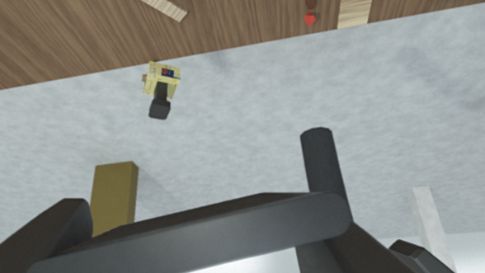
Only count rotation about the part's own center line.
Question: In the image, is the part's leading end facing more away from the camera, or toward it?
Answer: away
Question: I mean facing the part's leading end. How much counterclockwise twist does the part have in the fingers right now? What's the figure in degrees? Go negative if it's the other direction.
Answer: -13
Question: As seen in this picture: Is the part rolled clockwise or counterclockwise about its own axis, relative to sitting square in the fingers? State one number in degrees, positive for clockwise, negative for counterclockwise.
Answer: -13
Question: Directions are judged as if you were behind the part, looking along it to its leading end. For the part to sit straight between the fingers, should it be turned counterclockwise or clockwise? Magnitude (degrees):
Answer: clockwise, 13°
